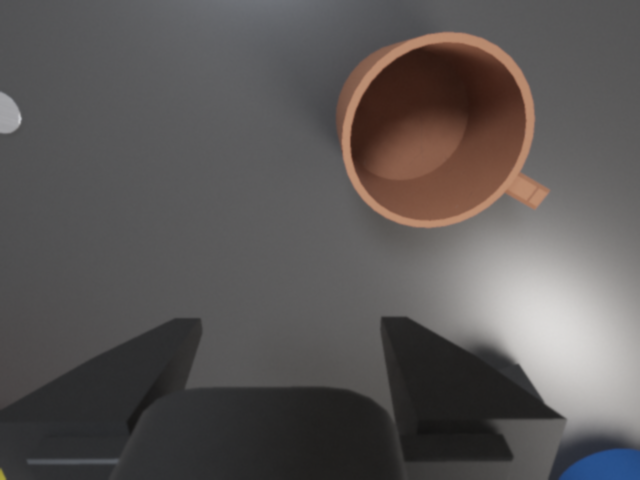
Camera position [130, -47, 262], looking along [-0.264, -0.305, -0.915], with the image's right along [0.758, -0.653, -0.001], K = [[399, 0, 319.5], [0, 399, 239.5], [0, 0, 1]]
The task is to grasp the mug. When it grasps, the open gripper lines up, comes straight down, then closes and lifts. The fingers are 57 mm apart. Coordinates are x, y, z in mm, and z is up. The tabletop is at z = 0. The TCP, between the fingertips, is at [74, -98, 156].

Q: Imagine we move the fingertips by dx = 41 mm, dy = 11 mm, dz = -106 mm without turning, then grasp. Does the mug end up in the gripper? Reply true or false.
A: true

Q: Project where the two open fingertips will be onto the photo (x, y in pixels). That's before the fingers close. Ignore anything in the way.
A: [294, 148] and [402, 147]

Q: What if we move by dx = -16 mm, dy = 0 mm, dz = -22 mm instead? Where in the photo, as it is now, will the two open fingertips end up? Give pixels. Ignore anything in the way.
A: [188, 312] and [338, 311]

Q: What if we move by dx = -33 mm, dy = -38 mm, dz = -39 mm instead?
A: [237, 365] and [361, 364]
